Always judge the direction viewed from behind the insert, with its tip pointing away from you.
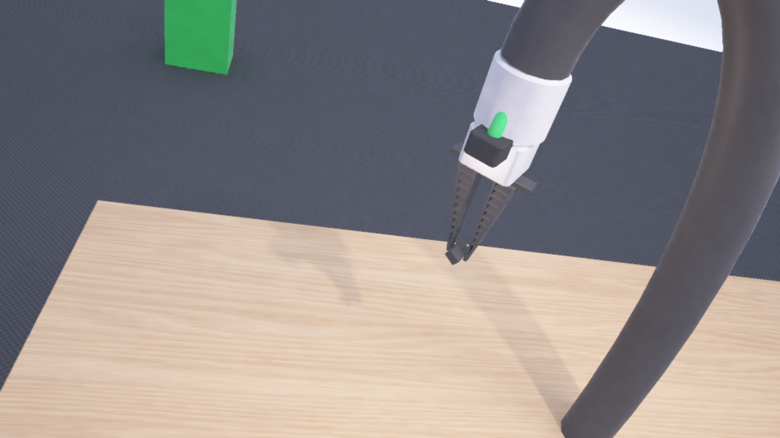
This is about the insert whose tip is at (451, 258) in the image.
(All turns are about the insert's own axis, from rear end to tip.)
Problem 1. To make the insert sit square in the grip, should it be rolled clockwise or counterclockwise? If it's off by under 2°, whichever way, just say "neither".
Clockwise
